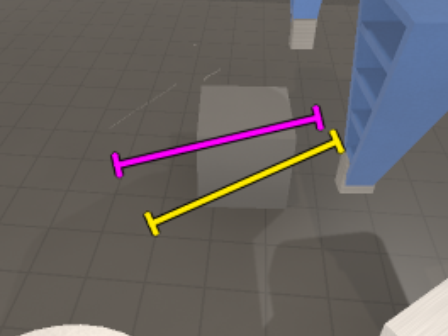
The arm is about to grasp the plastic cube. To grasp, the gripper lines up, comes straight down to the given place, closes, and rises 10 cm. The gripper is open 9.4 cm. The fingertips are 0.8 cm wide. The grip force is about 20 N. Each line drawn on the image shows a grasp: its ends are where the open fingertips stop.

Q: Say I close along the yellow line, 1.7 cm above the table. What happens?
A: A finger catches its edge, and pushes it aside.
